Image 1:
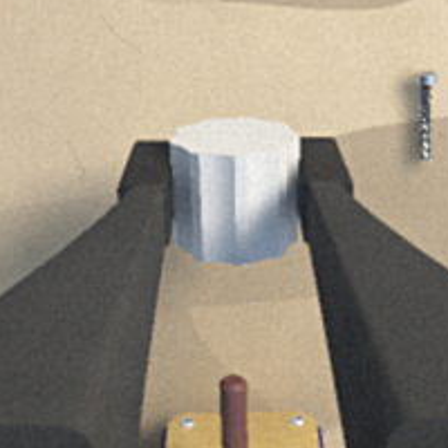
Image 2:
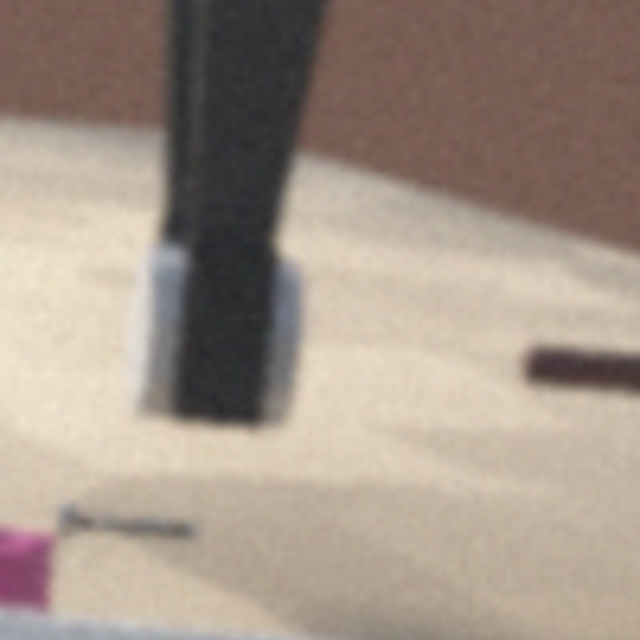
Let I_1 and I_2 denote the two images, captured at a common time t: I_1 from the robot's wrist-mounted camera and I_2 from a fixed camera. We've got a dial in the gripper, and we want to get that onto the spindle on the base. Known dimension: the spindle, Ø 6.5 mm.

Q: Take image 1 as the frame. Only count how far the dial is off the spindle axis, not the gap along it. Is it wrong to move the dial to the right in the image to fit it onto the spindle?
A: Yes

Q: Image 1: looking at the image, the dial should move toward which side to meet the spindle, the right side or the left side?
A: the left side
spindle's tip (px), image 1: (233, 379)
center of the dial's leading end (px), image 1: (236, 238)
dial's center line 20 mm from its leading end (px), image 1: (234, 146)
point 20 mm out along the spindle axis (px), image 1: (231, 303)
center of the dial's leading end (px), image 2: (289, 345)
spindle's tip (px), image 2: (524, 364)
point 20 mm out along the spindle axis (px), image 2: (392, 352)
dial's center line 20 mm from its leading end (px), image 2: (154, 333)
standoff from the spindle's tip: 35 mm
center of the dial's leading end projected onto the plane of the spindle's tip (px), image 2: (522, 366)
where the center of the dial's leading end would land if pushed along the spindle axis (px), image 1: (238, 378)
